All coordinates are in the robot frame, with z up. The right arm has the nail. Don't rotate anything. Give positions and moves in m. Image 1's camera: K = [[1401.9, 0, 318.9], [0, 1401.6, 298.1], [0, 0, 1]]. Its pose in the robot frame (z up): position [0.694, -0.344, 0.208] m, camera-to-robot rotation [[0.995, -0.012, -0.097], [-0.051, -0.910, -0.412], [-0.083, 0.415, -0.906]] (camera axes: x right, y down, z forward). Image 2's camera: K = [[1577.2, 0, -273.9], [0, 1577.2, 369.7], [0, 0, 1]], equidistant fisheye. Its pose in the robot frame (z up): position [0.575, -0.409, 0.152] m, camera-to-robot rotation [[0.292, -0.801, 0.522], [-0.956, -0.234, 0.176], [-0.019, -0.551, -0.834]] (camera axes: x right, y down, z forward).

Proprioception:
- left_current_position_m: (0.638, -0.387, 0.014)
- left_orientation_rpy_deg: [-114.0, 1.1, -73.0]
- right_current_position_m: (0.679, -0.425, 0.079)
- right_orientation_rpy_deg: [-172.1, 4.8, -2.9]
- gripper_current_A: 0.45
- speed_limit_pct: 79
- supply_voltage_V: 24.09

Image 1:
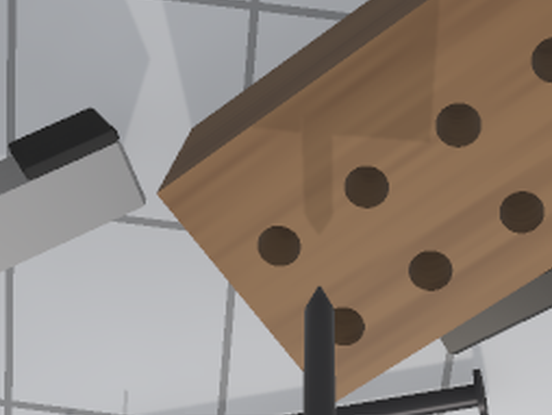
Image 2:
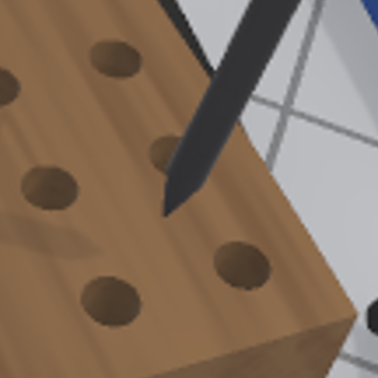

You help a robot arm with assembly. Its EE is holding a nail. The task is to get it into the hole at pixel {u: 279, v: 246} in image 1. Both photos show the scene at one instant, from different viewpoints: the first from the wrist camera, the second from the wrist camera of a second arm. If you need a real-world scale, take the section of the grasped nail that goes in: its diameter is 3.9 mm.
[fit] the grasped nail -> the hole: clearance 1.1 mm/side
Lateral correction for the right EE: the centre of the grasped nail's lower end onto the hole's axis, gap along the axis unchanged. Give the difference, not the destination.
(-0.006, 0.003, 0.000)
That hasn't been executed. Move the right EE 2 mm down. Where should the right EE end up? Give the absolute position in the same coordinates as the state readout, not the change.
(0.679, -0.425, 0.077)
